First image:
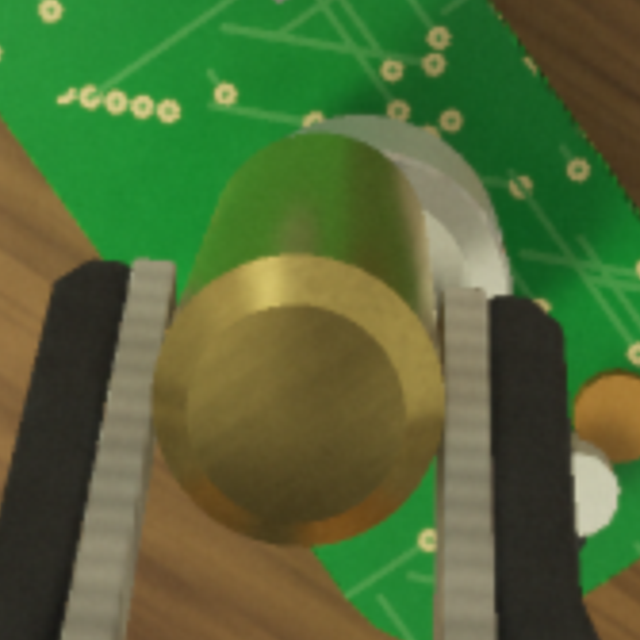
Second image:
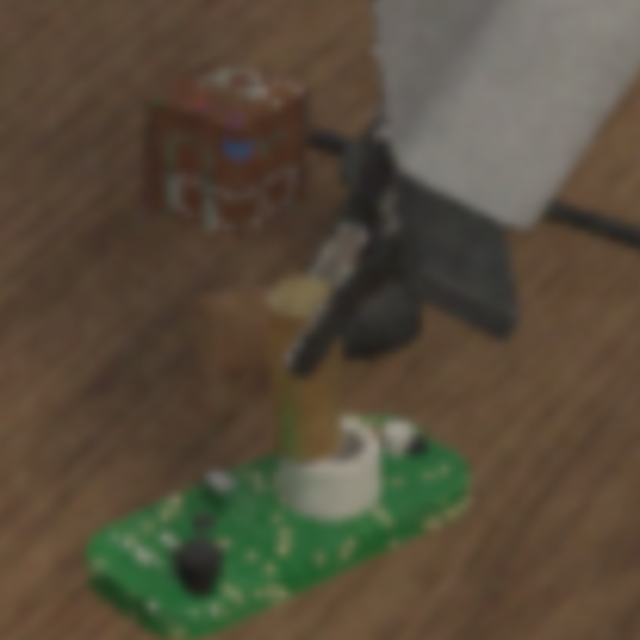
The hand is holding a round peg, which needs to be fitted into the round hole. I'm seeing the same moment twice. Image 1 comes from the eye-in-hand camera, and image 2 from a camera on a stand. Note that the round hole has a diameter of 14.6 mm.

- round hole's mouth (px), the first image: [362, 299]
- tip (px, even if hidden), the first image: [320, 233]
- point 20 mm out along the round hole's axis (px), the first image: [363, 410]
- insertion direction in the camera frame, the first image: [0.02, -0.06, 1.00]
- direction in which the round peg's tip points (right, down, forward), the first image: [0.04, -0.01, 1.00]
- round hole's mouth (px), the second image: [329, 443]
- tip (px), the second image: [308, 450]
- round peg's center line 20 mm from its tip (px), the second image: [305, 364]
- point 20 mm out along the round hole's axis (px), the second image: [331, 356]
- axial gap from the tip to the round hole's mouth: 0.4 mm
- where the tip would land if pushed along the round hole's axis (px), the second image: [308, 451]
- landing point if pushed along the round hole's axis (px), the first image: [320, 231]
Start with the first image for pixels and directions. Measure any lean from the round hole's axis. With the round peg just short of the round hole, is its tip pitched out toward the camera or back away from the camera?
Back away from the camera
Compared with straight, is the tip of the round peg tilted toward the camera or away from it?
The tip is tilted 3° away from the camera.
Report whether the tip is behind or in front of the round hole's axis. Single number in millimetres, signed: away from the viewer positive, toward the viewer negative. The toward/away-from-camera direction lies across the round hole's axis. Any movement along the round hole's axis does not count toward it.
-4.4
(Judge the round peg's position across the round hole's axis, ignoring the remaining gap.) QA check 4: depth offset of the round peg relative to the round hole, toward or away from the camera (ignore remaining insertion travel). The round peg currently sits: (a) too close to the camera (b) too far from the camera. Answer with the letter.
a
